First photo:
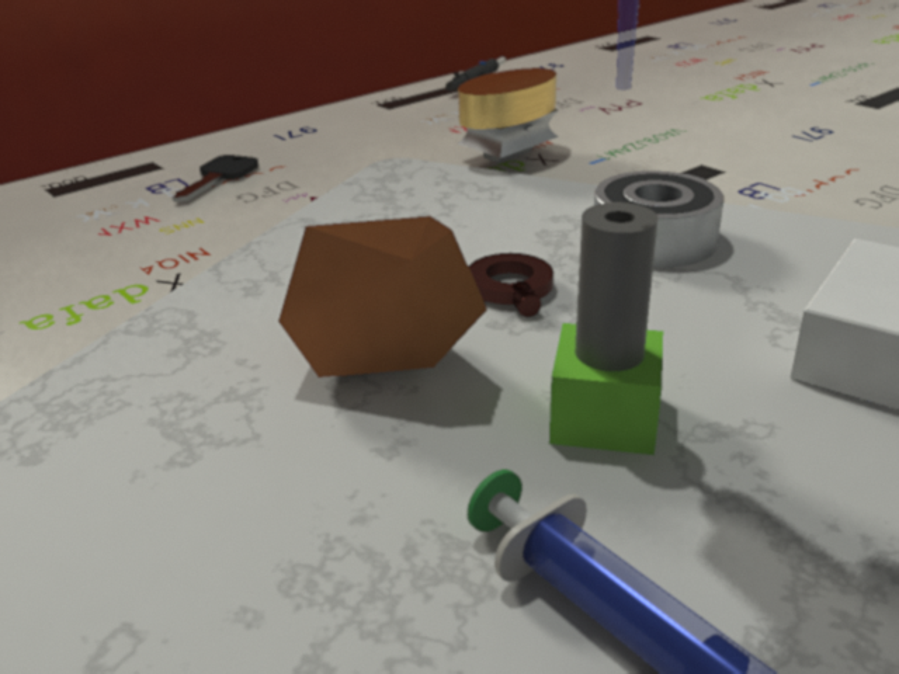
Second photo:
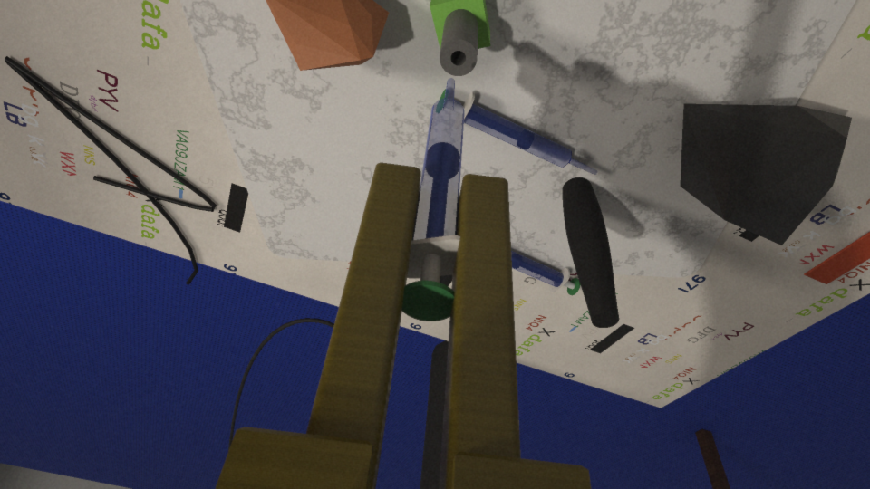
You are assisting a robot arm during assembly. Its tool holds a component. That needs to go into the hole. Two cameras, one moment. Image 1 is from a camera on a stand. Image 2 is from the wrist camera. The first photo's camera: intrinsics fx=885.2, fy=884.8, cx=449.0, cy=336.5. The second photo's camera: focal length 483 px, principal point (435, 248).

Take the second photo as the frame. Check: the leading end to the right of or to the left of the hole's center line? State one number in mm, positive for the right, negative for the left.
-2.2

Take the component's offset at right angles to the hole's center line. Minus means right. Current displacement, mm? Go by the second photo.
2.2 mm

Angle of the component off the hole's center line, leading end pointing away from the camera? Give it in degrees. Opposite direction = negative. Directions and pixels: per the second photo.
-1

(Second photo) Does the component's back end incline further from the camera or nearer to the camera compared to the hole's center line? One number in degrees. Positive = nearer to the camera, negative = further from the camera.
-1

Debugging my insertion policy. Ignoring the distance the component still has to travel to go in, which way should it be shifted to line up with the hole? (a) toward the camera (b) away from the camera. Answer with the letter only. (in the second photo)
b

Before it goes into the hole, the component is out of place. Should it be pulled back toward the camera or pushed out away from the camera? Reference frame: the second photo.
Pushed out

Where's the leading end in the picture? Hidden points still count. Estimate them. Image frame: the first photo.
(623, 88)

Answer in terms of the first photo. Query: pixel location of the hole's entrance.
(619, 216)

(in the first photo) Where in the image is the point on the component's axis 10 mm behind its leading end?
(626, 40)

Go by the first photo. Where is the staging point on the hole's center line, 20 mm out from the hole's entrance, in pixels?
(626, 132)

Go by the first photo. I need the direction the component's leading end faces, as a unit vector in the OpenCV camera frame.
[0.04, 0.85, 0.53]

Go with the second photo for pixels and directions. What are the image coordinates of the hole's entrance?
(458, 58)

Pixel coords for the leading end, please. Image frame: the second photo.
(451, 81)

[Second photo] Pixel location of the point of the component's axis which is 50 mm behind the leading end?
(443, 152)

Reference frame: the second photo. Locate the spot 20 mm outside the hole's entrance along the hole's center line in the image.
(456, 78)

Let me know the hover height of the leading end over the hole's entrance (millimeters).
28.7 mm

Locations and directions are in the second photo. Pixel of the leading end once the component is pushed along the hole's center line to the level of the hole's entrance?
(454, 52)

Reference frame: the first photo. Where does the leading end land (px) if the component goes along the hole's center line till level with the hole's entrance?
(614, 211)
